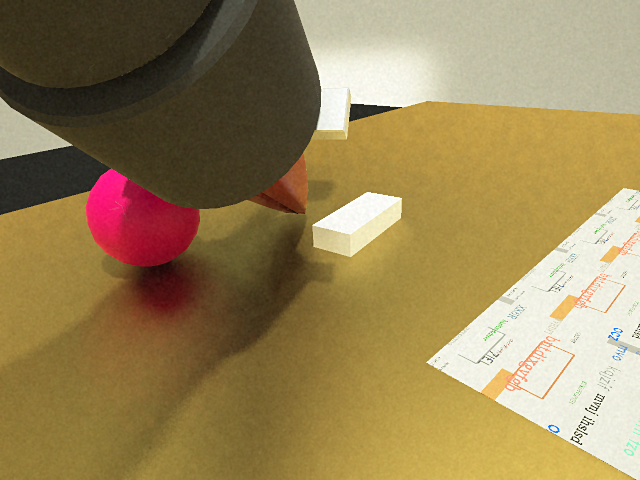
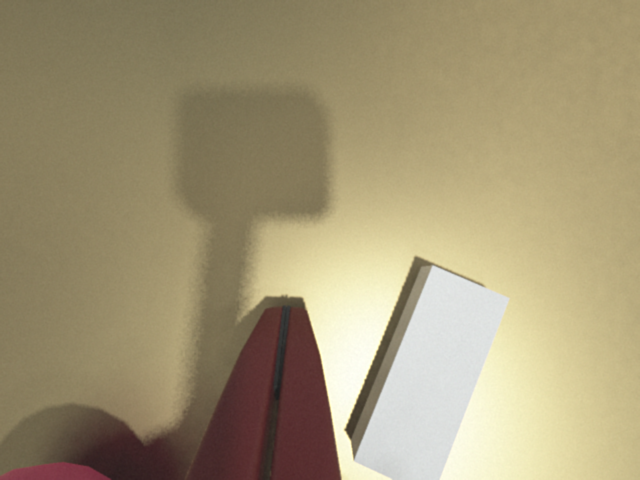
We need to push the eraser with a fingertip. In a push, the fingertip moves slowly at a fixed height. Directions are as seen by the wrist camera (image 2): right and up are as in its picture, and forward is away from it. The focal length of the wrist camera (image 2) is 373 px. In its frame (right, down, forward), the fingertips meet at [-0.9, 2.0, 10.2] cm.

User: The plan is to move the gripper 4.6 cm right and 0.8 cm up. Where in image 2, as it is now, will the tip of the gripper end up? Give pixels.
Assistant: [456, 283]

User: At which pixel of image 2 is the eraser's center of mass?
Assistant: [426, 372]

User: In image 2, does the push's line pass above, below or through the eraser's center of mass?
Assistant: Above it

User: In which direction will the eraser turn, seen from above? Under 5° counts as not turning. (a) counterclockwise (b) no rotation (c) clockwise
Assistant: c
